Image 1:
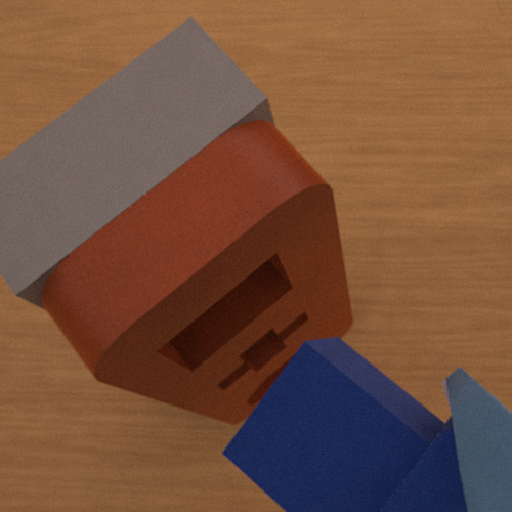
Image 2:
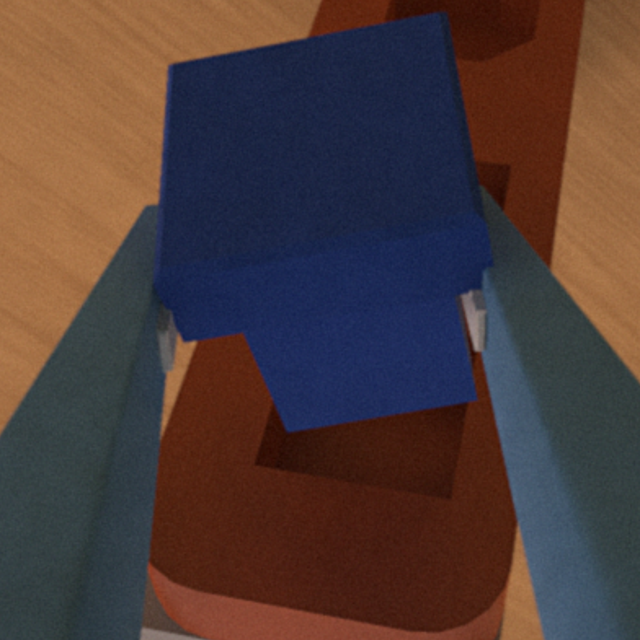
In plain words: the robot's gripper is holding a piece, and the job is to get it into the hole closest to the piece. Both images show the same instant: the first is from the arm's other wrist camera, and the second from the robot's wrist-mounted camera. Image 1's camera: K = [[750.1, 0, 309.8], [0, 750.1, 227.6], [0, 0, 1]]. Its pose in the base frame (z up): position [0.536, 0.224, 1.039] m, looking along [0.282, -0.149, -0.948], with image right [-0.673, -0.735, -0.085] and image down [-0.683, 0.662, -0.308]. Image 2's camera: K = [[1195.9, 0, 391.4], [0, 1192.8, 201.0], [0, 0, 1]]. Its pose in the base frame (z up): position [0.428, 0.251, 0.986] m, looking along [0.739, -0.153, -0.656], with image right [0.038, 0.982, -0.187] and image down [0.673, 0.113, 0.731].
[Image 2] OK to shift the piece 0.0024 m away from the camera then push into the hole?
Not yet. Swing the piece's rear end 10° right, pivoting on its tip. Turn it 16° clockwise, as seen from its rear end. Then make that move, and push it straight in.
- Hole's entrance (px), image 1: (231, 316)
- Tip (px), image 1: (284, 390)
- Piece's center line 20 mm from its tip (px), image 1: (367, 461)
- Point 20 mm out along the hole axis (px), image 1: (294, 394)
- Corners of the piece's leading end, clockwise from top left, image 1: (304, 341), (337, 336), (267, 431), (221, 453)
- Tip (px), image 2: (374, 338)
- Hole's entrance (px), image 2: (371, 398)
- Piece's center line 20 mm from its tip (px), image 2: (345, 243)
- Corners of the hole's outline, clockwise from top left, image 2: (301, 308), (479, 336), (451, 500), (253, 465)
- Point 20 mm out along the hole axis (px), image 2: (370, 317)
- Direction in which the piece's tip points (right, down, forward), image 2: [0.17, 0.67, 0.73]
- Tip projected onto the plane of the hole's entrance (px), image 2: (375, 412)
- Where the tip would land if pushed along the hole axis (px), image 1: (225, 317)
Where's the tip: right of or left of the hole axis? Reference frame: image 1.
Left
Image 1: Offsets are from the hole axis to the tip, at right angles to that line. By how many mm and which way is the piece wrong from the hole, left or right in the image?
1.1 mm left
